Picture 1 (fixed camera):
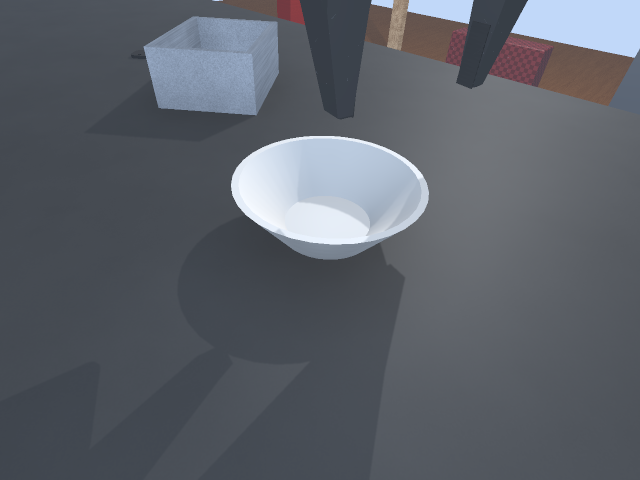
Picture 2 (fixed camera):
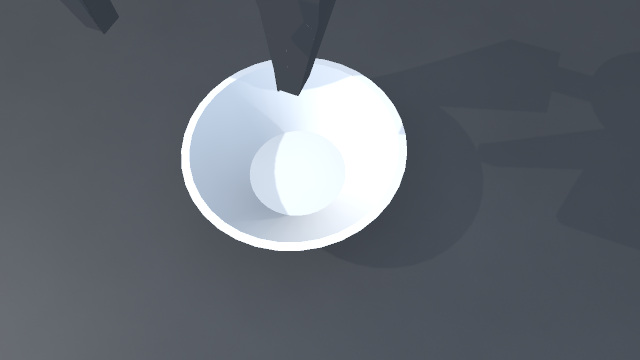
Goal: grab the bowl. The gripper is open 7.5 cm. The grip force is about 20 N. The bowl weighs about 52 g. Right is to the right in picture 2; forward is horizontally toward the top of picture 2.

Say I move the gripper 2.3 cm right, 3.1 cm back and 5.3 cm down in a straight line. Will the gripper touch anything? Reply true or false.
true
